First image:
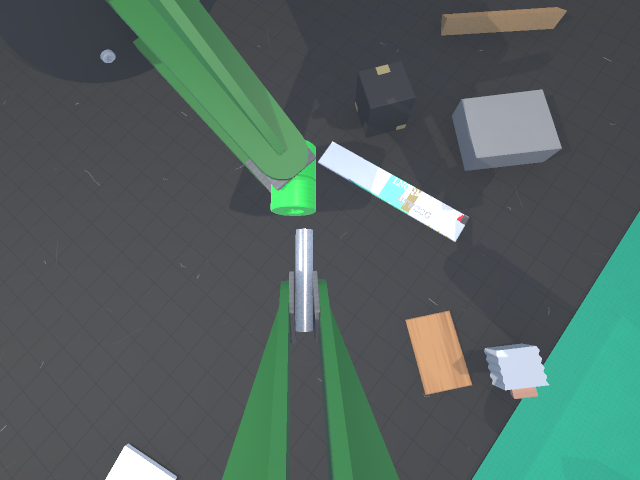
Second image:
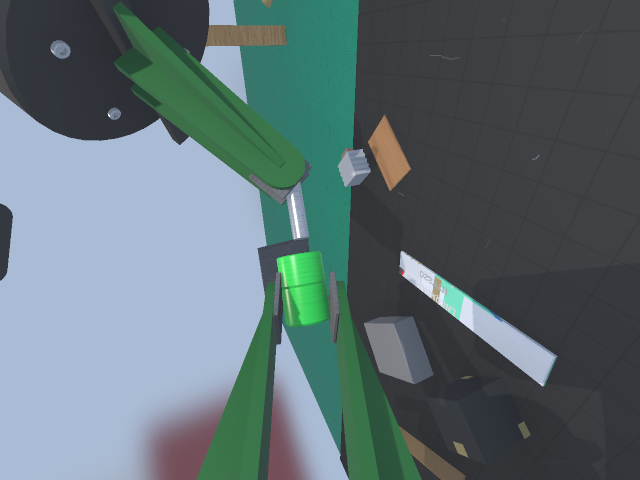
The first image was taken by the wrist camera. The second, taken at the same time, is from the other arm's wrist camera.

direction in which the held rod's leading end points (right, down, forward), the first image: [0.00, -0.99, 0.13]
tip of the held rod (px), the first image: (304, 230)
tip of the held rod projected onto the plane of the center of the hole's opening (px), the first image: (304, 213)
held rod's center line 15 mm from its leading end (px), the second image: (295, 200)
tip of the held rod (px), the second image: (301, 238)
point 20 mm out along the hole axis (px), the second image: (290, 201)
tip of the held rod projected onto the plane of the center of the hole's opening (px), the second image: (303, 255)
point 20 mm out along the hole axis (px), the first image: (293, 267)
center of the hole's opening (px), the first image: (293, 211)
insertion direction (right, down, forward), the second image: [0.16, 0.98, -0.11]
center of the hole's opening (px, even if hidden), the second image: (298, 255)

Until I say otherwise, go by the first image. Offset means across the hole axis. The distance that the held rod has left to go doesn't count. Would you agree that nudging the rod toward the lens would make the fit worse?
No
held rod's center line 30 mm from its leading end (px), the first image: (303, 314)
